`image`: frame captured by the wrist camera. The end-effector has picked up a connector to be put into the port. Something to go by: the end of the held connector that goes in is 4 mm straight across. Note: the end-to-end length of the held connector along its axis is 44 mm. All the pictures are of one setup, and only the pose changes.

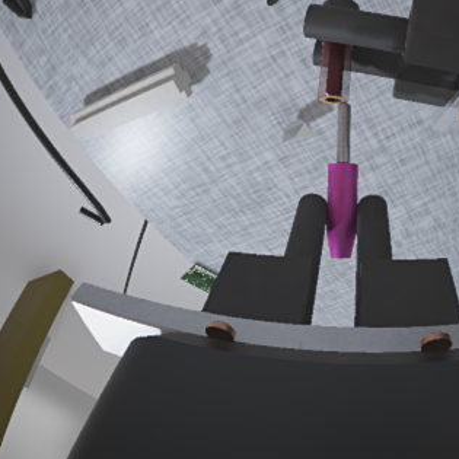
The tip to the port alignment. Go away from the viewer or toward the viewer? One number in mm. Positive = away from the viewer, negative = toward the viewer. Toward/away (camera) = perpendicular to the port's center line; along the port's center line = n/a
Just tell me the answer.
-2.0
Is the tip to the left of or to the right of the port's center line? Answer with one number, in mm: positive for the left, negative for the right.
-3.4
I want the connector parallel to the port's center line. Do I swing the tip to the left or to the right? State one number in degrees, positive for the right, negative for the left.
3
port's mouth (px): [333, 100]

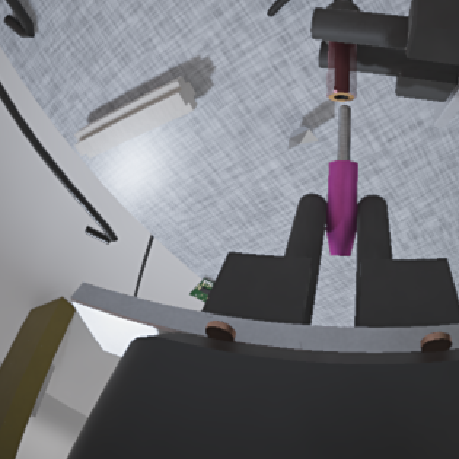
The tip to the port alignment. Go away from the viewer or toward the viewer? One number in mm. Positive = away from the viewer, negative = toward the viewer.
-1.3
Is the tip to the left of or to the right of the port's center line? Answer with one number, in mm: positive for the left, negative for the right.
-1.1
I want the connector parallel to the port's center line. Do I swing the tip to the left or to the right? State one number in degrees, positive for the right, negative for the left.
0
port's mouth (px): [341, 97]

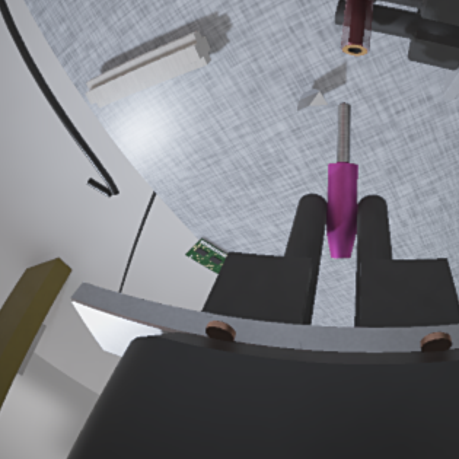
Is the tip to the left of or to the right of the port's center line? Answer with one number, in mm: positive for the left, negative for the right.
1.4
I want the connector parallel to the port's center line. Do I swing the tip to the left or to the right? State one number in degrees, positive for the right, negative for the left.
5
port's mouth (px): [354, 50]

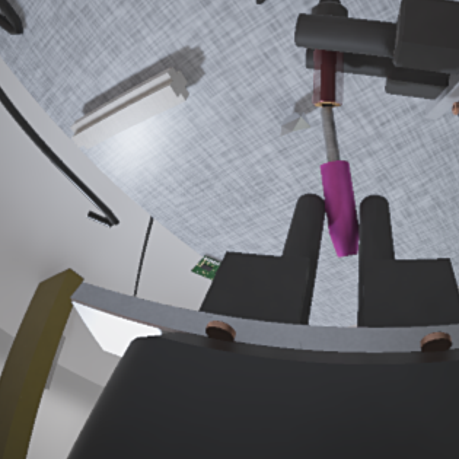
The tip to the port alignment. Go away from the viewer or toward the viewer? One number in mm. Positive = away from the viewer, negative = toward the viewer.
-1.3
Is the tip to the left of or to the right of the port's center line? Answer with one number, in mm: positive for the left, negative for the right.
0.5
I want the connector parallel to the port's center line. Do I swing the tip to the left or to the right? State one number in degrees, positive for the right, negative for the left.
9
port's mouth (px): [327, 104]

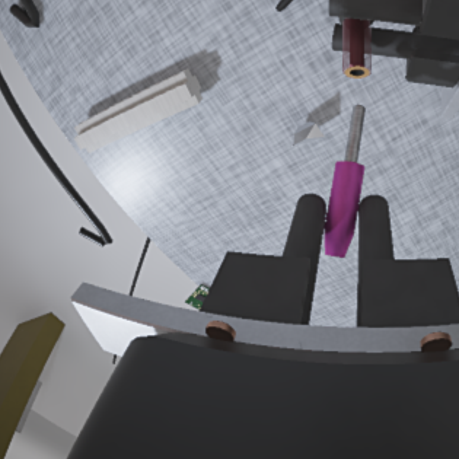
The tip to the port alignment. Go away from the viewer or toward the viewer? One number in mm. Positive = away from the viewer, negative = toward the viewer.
-1.7
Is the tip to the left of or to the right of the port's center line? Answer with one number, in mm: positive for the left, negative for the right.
-0.7
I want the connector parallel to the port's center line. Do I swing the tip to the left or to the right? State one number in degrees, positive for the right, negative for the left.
-8
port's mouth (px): [357, 72]

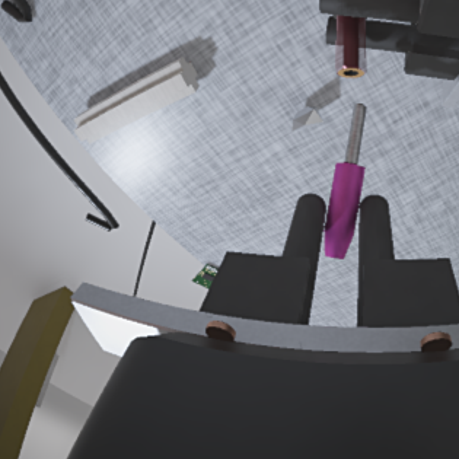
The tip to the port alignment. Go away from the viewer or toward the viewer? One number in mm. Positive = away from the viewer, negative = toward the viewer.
-2.4
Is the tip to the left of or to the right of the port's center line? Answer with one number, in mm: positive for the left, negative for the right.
-2.9
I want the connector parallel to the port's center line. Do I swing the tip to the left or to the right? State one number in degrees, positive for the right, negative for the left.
-8
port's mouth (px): [350, 73]

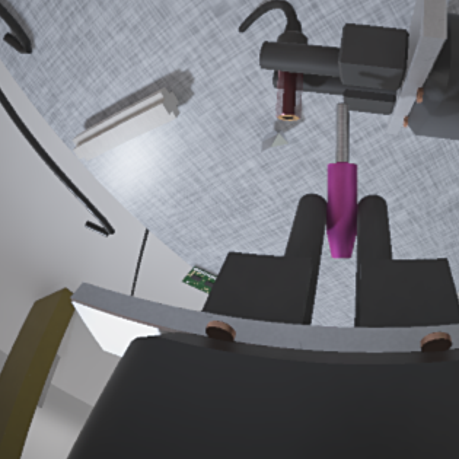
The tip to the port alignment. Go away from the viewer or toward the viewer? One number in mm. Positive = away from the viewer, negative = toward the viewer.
23.1
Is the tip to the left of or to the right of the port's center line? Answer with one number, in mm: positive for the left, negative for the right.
-17.4
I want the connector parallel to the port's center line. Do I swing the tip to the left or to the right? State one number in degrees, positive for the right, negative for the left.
1
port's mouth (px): [288, 117]

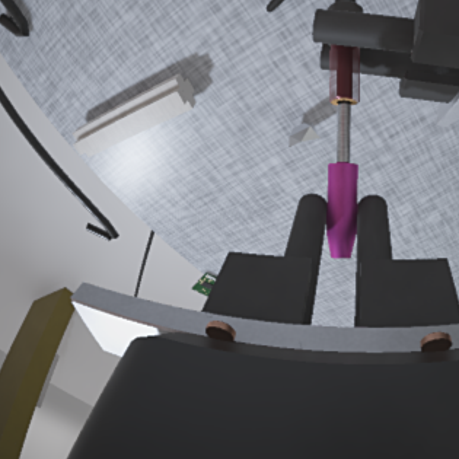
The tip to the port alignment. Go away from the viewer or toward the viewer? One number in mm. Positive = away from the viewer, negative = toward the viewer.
0.0
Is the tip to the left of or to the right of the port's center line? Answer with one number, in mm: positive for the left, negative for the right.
0.0
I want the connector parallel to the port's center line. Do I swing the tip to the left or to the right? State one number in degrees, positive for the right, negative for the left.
0
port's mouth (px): [344, 102]
